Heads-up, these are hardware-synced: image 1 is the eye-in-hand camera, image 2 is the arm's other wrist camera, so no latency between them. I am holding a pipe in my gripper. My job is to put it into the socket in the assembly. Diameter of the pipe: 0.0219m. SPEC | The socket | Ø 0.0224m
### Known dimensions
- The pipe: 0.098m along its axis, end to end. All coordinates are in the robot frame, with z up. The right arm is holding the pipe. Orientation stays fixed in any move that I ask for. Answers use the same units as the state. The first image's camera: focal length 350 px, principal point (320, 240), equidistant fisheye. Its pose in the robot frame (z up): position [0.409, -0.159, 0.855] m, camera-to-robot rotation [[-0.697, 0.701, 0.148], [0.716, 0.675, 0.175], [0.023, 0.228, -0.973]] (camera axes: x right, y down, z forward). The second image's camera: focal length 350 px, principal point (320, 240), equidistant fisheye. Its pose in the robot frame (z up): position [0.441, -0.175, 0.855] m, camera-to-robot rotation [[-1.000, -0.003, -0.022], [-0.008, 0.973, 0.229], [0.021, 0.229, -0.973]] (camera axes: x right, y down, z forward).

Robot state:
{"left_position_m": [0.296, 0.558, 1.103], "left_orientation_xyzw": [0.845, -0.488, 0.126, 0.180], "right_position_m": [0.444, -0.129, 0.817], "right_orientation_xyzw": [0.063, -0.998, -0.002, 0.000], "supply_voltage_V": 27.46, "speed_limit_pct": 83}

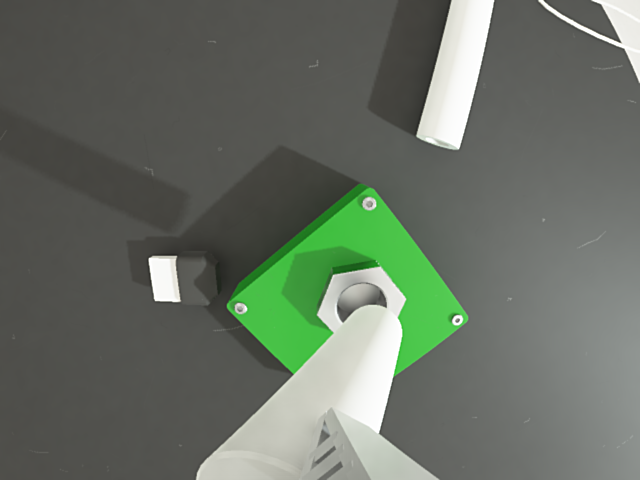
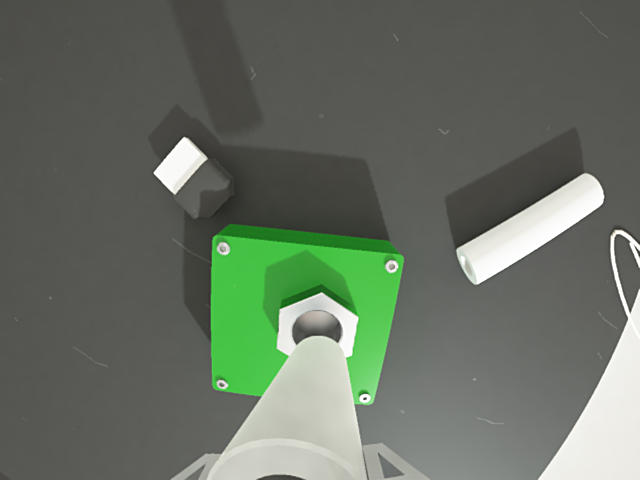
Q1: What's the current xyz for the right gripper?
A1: [0.444, -0.129, 0.817]

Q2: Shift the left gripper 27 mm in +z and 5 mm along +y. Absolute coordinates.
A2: [0.296, 0.563, 1.130]

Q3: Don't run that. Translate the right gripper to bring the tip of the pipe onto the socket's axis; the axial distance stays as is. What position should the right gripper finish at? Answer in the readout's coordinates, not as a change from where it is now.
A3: [0.444, -0.130, 0.817]

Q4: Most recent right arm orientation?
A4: [0.063, -0.998, -0.002, 0.000]
